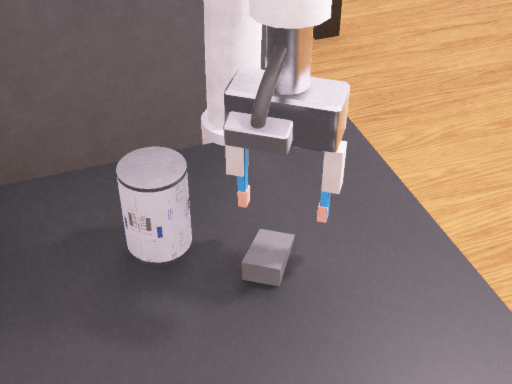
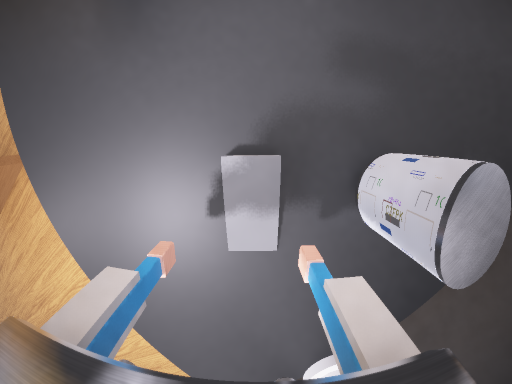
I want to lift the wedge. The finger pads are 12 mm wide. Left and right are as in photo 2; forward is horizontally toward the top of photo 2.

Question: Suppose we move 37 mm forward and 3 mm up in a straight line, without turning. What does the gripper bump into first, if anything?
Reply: Nothing
